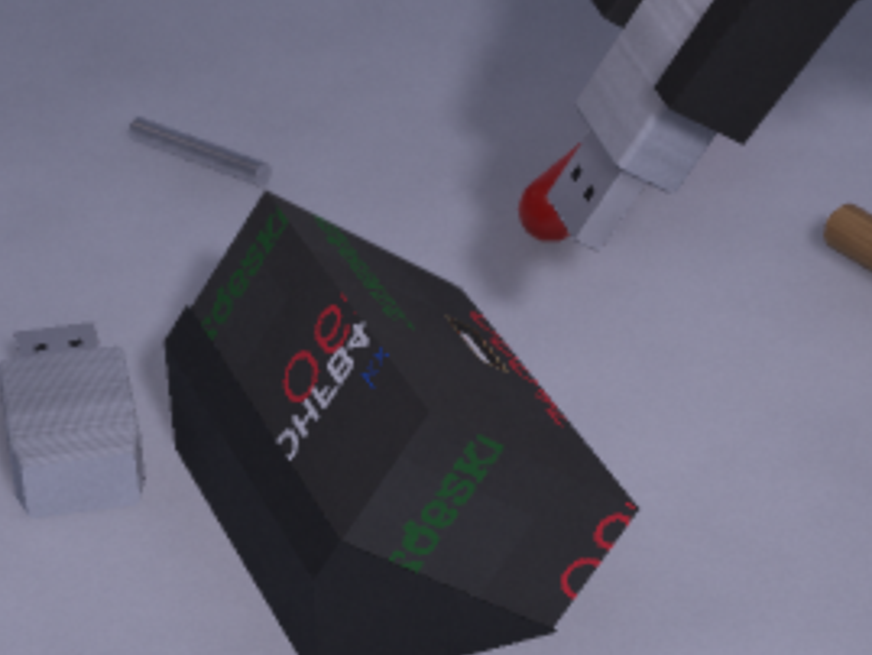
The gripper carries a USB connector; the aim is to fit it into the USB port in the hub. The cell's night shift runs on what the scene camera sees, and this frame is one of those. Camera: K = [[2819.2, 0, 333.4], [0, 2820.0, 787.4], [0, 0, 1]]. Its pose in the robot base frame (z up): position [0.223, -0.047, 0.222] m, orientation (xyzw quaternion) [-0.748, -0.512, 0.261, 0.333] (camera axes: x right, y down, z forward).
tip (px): x=572, y=224
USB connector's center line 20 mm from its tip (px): x=657, y=99
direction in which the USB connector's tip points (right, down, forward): [-0.51, 0.72, 0.47]
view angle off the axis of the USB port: 78°
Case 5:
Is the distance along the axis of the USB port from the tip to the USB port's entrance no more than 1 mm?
no
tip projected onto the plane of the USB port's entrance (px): x=486, y=349
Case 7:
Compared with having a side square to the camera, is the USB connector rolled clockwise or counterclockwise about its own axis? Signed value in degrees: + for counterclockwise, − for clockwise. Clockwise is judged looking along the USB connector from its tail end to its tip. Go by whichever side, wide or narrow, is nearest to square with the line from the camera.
33
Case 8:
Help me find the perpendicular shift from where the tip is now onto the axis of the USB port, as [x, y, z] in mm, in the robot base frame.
[-0.1, -1.5, 1.2]
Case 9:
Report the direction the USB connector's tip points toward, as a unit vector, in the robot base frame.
[-0.09, -0.56, -0.82]
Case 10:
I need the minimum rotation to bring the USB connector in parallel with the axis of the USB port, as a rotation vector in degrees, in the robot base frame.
[-4, -4, 3]
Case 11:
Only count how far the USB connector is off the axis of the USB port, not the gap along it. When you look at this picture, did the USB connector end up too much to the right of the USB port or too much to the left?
right
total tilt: 7°
